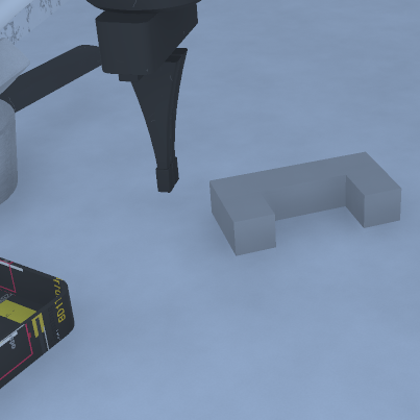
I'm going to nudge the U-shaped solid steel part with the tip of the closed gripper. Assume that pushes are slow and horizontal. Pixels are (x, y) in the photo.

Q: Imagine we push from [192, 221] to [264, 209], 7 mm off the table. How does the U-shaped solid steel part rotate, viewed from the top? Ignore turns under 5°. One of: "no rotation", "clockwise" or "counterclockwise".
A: no rotation
